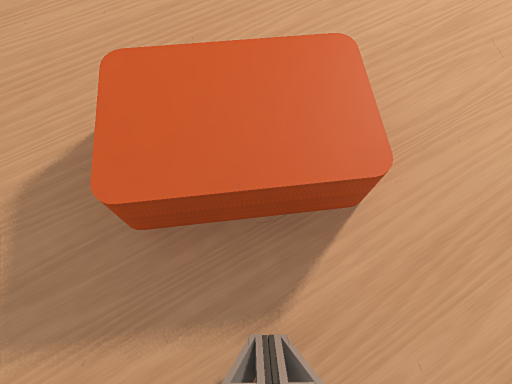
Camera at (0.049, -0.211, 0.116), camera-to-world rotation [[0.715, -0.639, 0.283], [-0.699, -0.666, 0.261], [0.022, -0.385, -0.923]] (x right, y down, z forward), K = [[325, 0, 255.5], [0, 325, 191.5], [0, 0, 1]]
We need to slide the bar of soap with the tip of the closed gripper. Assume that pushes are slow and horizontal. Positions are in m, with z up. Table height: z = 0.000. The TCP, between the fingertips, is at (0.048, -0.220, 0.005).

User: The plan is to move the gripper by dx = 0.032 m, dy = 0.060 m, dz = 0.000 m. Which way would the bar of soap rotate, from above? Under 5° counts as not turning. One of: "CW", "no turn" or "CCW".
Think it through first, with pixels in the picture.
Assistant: The push goes from (267, 354) to (215, 166).
In the picture, it goes mostly up.
The center of mass is at (239, 130). Projected to the push's height, it's at (240, 143).
The push's line passes left of the center of mass.
Pushing up, left of the center of mass, turns it clockwise.
Answer: CW
